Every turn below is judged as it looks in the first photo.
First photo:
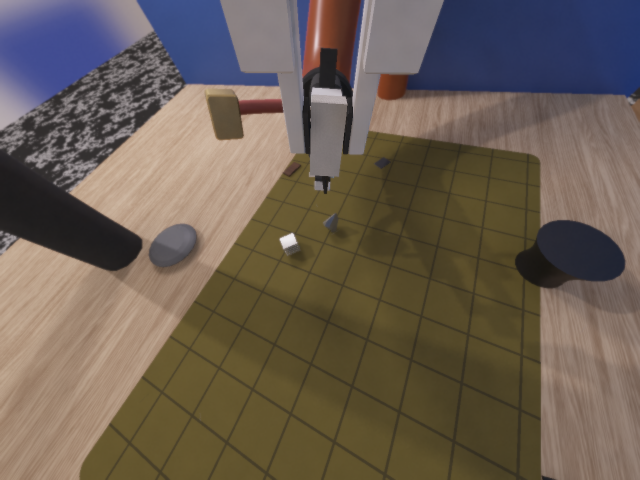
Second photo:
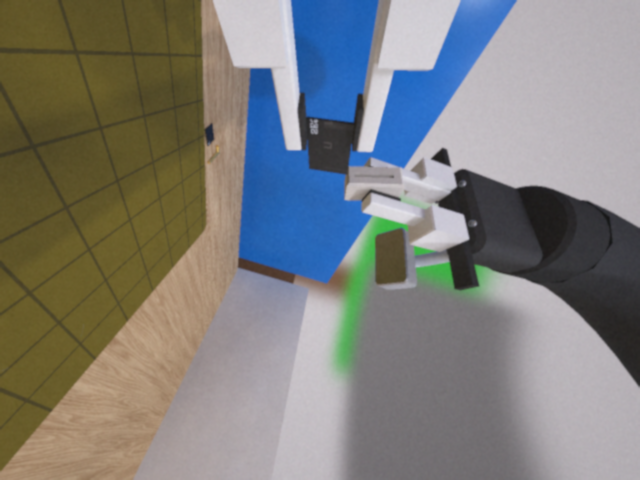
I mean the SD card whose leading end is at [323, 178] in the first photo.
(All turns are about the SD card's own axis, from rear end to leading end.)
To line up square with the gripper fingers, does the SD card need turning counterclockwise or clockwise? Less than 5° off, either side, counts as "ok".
clockwise
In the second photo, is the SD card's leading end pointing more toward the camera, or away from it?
away
